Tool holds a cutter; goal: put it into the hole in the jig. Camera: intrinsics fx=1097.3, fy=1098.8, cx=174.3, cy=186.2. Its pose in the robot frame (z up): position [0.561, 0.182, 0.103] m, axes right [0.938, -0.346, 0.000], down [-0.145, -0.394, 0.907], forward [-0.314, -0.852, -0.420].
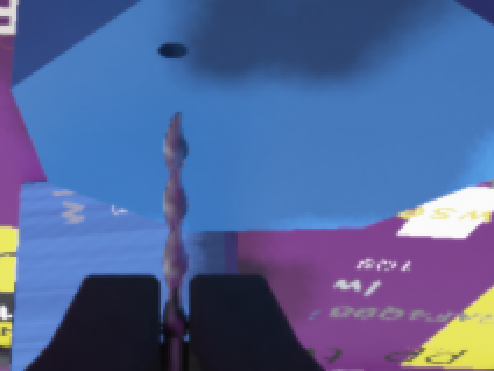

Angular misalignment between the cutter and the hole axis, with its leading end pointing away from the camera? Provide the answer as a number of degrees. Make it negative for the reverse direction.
5
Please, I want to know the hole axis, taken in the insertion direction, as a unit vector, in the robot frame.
[0.00, 0.00, -1.00]
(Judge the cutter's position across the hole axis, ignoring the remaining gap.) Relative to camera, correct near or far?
Near
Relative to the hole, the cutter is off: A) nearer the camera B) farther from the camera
B
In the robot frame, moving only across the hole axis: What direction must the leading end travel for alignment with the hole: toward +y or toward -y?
+y
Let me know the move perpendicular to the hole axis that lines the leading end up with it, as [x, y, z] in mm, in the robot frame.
[0.4, 2.4, 0.0]
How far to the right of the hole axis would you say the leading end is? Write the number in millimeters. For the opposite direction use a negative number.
0
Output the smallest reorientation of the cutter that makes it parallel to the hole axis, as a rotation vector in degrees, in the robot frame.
[5, -2, 0]
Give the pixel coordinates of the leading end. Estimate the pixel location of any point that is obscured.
(176,118)
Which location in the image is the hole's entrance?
(172,50)
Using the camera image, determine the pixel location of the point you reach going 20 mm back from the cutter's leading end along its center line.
(175,253)
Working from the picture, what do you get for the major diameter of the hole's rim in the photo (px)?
30
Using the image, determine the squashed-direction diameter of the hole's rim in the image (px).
16
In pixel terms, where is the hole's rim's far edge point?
(172,58)
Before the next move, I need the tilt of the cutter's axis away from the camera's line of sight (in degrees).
56
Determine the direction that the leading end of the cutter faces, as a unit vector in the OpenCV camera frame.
[0.01, -0.86, 0.50]
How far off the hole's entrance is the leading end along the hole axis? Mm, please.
9 mm
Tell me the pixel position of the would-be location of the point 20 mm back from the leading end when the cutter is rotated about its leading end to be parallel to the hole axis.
(176,259)
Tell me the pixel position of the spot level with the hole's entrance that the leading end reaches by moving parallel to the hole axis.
(176,60)
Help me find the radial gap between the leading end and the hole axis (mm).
2
